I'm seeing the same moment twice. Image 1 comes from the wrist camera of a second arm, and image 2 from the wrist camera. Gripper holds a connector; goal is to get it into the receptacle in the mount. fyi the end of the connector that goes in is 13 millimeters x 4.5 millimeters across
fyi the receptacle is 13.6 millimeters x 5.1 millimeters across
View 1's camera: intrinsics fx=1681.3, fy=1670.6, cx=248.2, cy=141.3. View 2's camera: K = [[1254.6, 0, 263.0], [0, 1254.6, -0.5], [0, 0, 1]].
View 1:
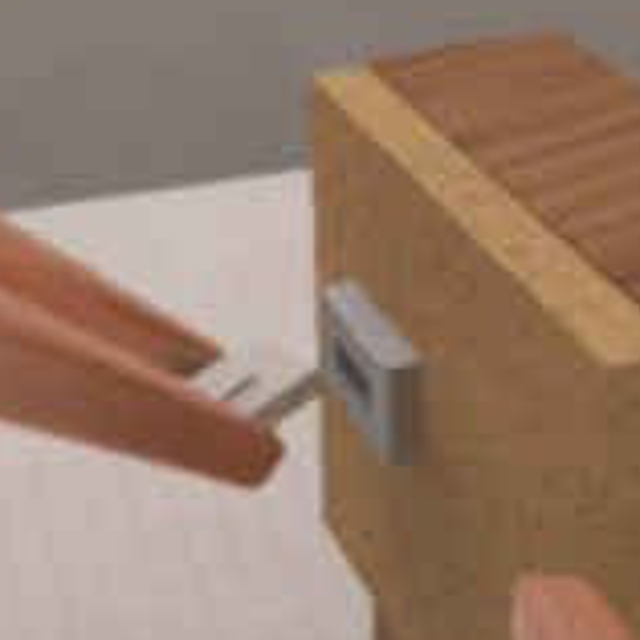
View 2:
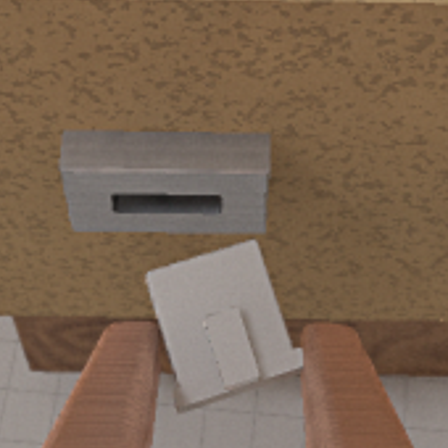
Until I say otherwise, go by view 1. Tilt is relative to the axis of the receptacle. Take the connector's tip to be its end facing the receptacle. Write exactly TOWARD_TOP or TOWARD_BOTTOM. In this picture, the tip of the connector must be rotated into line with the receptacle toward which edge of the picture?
TOWARD_BOTTOM

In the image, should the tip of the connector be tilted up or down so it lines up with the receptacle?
down

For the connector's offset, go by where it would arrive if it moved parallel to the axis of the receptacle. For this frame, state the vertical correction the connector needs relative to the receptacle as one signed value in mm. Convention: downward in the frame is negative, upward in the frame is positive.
-3.6 mm

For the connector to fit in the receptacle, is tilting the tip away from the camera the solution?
No

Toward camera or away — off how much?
8.0 mm toward the camera.

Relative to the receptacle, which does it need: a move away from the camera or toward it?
away
